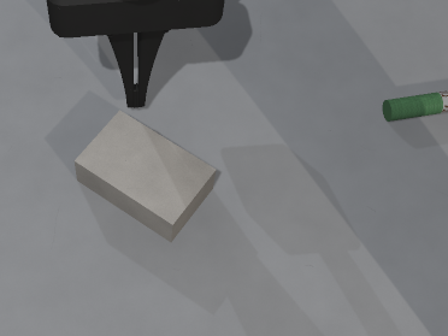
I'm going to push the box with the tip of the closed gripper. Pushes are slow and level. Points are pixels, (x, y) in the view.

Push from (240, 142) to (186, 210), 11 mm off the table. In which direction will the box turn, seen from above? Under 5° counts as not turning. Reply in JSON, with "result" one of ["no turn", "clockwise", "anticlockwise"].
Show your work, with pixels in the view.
In the view, it goes mostly down.
The center of mass is at (145, 175).
The push's line passes right of the center of mass.
Pushing down, right of the center of mass, turns it clockwise.
Answer: {"result": "clockwise"}
